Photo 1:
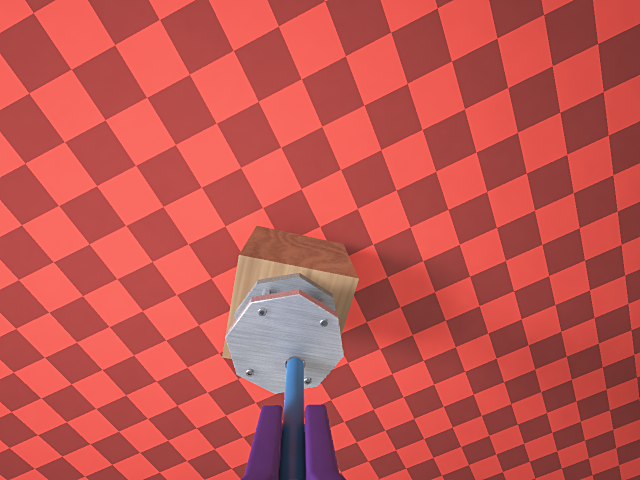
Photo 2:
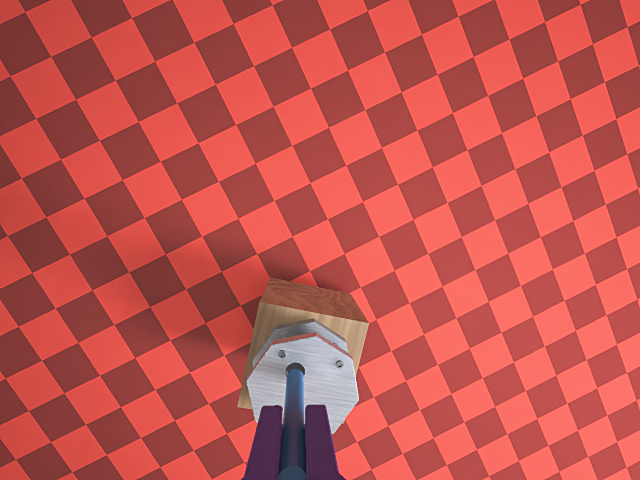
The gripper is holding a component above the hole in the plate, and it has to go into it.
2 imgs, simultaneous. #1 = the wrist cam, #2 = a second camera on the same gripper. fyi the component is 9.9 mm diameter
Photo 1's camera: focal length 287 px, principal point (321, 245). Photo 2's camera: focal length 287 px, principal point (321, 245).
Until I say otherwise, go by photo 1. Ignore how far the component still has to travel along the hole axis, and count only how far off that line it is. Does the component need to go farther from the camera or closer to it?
Farther from the camera, by 1.8 mm.

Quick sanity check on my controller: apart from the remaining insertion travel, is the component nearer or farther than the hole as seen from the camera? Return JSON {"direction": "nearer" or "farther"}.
{"direction": "nearer"}

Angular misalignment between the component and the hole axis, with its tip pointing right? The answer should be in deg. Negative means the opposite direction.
0

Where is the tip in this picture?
(295, 364)

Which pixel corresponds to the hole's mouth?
(295, 364)

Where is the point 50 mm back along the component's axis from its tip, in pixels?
(292, 450)

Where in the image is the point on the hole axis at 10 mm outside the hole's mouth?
(295, 377)

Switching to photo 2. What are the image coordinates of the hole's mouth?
(295, 372)

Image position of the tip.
(295, 377)

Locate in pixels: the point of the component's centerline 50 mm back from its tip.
(293, 446)

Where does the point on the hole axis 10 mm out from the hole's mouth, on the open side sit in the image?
(294, 382)

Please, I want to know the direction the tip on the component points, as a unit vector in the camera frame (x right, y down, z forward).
[-0.07, -0.12, 0.99]

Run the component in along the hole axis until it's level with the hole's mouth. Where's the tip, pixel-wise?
(295, 374)

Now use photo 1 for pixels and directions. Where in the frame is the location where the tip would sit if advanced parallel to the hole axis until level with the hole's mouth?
(295, 362)
